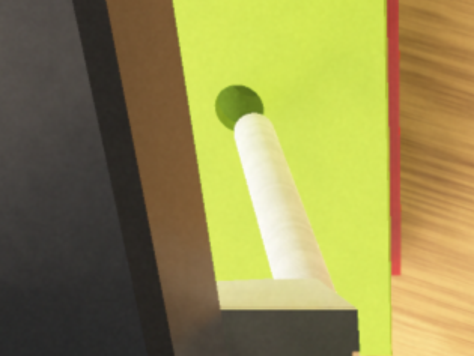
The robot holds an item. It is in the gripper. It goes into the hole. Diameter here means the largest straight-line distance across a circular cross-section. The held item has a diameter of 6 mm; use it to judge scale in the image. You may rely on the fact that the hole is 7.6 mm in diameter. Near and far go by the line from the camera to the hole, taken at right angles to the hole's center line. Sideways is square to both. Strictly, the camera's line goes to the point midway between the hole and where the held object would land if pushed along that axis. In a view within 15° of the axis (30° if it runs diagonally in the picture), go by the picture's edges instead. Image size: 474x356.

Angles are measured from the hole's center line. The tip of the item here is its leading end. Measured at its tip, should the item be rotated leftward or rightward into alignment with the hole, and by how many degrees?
Rightward, 11°
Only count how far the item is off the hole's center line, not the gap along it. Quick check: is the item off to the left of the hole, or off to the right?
It's off to the right.
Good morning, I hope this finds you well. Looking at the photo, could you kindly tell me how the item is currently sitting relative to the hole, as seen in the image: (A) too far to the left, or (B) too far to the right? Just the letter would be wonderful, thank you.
B
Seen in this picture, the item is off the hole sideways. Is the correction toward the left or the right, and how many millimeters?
Toward the left, 3 mm
